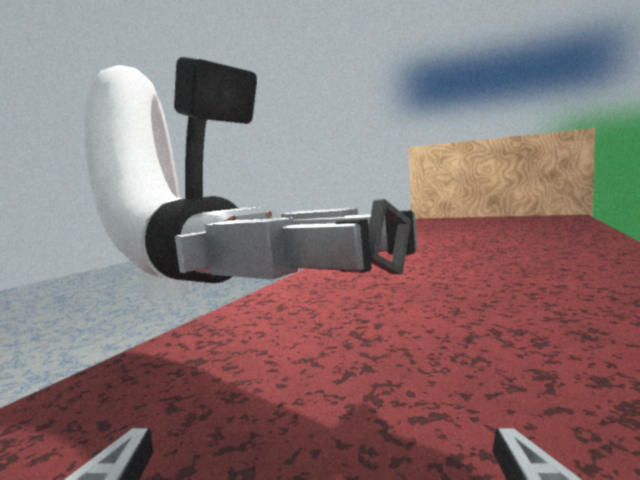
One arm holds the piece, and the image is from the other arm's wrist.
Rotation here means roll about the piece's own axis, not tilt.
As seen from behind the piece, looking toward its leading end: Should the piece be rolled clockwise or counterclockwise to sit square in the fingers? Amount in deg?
26 degrees clockwise
